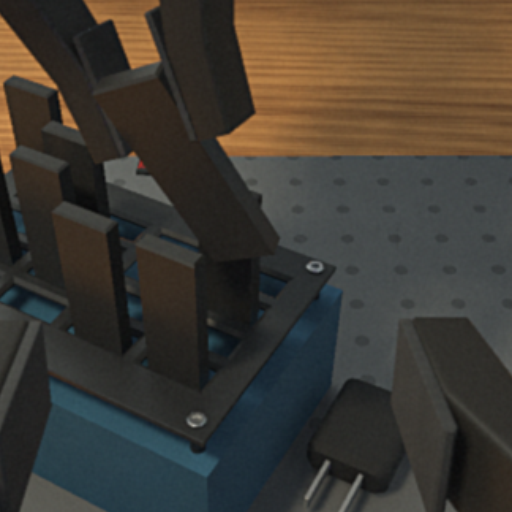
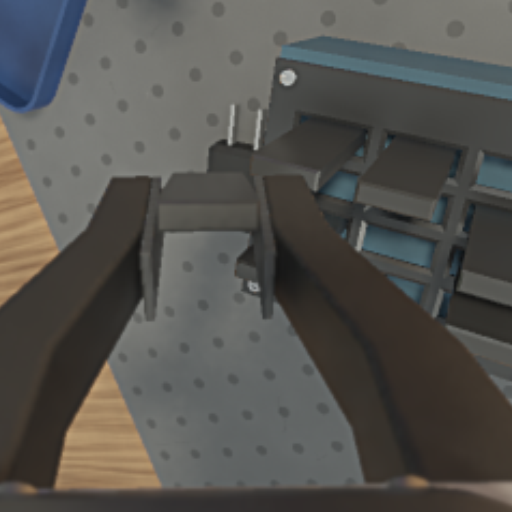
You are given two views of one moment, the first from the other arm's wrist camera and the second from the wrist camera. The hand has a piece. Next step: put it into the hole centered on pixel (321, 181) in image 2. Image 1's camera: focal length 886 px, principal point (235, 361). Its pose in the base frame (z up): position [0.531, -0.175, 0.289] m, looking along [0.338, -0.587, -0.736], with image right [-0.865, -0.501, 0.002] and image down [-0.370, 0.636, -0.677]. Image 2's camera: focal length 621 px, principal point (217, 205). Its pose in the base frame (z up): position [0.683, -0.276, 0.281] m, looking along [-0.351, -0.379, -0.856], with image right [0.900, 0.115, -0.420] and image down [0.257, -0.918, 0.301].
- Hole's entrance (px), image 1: (204, 333)
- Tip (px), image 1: (248, 252)
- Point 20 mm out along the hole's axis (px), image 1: (203, 287)
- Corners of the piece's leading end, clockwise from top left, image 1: (223, 249), (278, 242), (273, 254), (218, 261)
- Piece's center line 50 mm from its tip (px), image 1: (148, 107)
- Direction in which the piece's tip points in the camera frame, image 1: [0.47, 0.59, 0.66]
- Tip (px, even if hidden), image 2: (207, 183)
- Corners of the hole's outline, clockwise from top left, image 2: (291, 160), (357, 176), (351, 203), (287, 186)
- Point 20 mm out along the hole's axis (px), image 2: (303, 199)
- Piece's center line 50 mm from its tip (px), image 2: (207, 209)
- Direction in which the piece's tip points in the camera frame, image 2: [-0.02, -0.14, 0.99]
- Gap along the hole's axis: 48.7 mm
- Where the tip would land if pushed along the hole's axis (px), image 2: (269, 144)
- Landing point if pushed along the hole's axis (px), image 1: (246, 373)
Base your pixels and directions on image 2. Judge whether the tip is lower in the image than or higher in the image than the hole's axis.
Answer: Higher
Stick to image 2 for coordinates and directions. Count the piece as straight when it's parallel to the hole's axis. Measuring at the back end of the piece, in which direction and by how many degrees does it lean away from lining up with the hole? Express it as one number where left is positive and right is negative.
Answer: -25°
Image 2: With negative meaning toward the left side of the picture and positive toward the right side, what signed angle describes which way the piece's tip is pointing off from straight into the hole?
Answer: -25°
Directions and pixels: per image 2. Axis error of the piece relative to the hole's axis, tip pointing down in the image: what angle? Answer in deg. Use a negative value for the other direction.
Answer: 11
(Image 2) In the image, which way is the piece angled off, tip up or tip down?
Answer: Tip down
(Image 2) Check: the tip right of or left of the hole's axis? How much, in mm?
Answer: Left, 18.9 mm
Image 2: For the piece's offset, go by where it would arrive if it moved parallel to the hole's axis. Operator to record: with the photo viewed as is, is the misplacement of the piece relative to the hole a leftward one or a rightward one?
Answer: Leftward
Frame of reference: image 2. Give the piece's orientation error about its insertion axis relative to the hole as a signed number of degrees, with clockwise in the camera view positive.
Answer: -10°
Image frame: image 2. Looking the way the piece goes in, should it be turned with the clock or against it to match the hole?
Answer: With it
